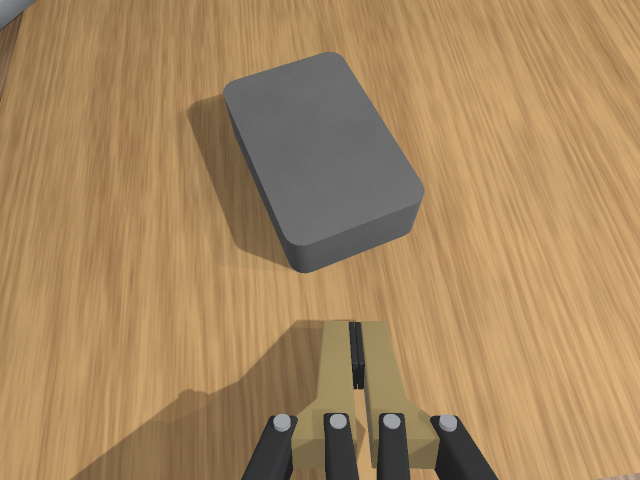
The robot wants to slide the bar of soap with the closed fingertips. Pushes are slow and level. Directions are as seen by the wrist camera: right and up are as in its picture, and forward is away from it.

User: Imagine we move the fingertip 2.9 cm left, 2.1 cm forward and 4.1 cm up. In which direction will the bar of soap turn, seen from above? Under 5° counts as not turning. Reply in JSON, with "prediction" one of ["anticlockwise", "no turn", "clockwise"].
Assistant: {"prediction": "clockwise"}

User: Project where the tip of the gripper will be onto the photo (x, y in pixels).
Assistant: (279, 223)

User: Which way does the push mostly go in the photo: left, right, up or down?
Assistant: up

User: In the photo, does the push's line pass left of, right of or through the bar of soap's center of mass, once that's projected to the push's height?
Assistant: Left of it

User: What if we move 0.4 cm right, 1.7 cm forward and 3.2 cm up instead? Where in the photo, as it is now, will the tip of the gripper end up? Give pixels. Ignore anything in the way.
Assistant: (361, 246)
